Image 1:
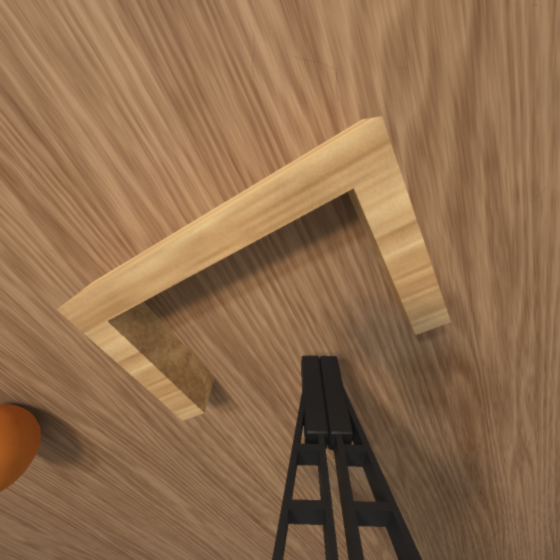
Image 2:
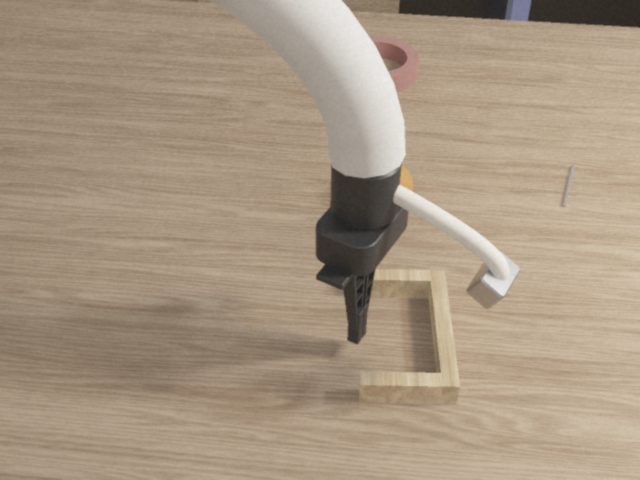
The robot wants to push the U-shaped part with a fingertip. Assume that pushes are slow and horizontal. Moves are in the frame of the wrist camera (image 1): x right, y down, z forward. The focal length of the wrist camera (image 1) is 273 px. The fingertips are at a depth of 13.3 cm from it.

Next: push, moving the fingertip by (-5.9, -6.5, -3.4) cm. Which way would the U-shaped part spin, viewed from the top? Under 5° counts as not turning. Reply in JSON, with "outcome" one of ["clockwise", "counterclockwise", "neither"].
{"outcome": "neither"}

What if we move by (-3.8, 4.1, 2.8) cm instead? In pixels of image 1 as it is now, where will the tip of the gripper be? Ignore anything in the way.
(248, 418)

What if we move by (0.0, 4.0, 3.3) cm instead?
(311, 413)
